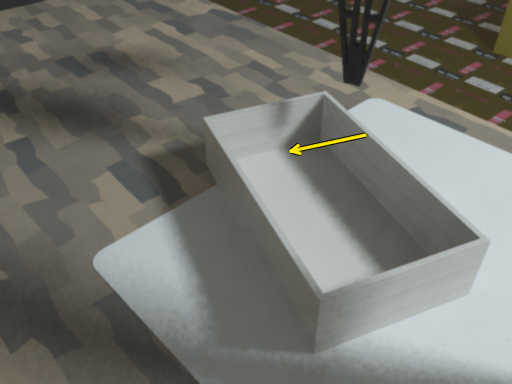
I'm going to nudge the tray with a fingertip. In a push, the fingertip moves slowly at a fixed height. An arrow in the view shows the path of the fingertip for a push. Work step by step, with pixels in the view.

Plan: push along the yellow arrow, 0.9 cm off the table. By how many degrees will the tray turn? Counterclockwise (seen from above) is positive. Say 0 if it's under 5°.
Center of mass: [320, 204]
Path: [364, 135] to [291, 151]
Looking along the push, its line passes 8.0 cm right of the center of mass.
Pushing on the right turns it counterclockwise.
Answer: 19
